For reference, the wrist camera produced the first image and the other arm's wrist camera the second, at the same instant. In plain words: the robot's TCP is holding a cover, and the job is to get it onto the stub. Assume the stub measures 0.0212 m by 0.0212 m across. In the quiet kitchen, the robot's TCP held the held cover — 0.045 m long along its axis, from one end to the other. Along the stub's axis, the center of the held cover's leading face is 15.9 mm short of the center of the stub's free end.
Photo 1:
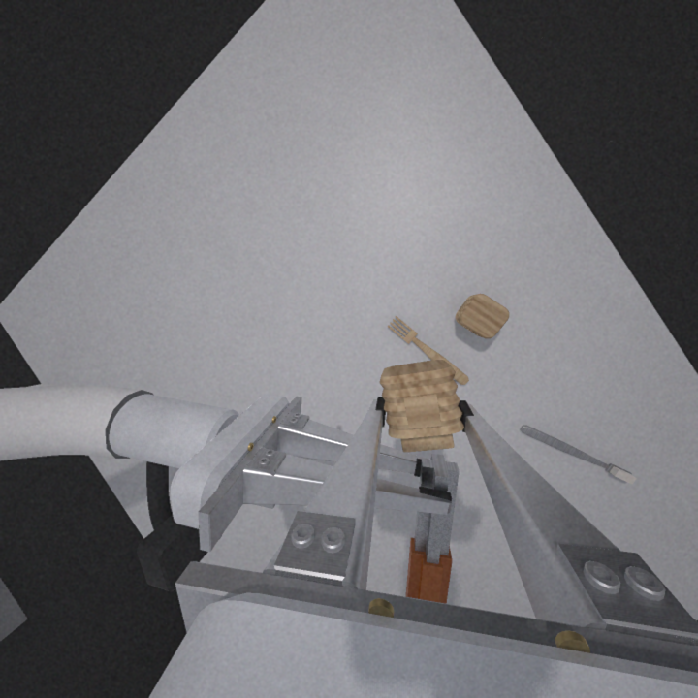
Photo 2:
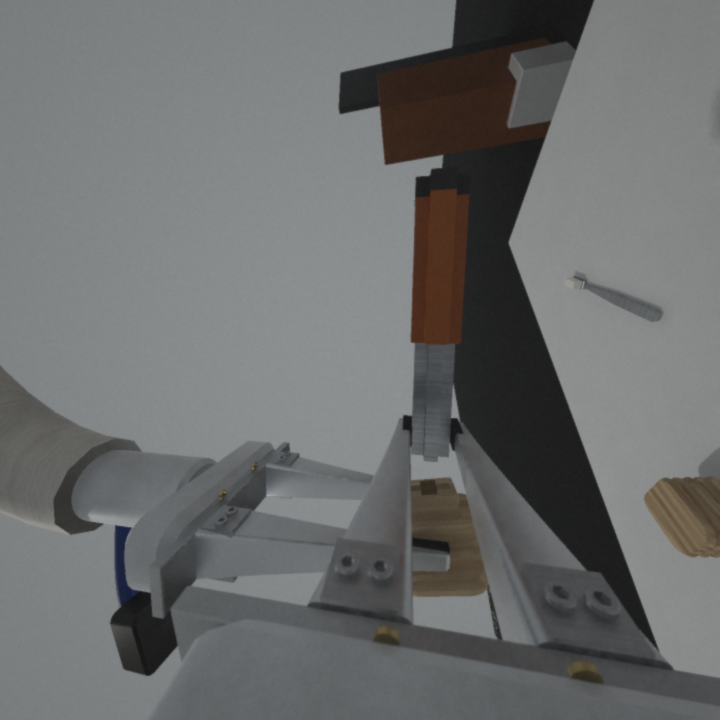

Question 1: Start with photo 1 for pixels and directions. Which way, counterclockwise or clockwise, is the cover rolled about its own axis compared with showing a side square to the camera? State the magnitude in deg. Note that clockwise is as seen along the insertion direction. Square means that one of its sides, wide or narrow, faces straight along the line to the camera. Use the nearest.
1° counterclockwise

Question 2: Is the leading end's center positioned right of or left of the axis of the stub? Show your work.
Leading end at (426, 440), stub at (439, 464)
Gap along the axis ≈ 15.9 mm
Pushed straight on, it lands at (424, 463)
Its miss has a component of 15.9 px left
Scale that way ≈ 1.73 px/mm
Offset = 15.9 / 1.73 = 9.2 mm
Answer: left

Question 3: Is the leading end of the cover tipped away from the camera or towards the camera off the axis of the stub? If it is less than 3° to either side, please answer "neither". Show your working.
Leading end at (426, 440)
30 mm back along its center line: (418, 391)
If it were straight, that would be at (430, 394)
The difference has a component of 2.8 px away from the camera
At about 0.67 px/mm, that's 2.8 / 0.67 = 4.2 mm
Its rear end leans asin(4.2 / 30) = 8° that way, so its leading end points towards the camera
Answer: towards

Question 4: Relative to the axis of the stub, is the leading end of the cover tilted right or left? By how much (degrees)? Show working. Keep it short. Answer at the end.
Leading end at (426, 440)
30 mm back along its center line: (418, 391)
If it were straight, that would be at (430, 394)
The difference has a component of 12.9 px left
At about 1.77 px/mm, that's 12.9 / 1.77 = 7.3 mm
Its rear end leans asin(7.3 / 30) = 14° that way, so its leading end points right
Answer: 14° right

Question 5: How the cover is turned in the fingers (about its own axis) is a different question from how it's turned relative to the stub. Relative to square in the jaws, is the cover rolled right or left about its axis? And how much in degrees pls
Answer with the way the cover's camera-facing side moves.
1° left
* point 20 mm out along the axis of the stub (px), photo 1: (443, 435)
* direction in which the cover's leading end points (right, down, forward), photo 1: [0.17, 0.98, 0.04]
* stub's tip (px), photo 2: (429, 452)
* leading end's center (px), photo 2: (428, 487)
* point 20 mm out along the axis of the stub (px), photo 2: (427, 484)
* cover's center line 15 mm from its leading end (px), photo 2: (432, 514)
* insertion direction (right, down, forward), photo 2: [0.01, -0.99, -0.15]
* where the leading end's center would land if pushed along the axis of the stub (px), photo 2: (429, 460)

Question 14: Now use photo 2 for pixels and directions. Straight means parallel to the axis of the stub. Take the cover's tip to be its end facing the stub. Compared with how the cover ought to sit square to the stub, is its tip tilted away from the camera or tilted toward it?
Away from the camera

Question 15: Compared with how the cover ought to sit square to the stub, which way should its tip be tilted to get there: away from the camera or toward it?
Toward it

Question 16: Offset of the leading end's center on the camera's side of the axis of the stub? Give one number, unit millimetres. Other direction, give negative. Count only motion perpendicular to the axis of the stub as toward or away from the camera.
9.4

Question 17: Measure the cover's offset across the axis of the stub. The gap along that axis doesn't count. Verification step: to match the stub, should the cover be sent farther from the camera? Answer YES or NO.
YES
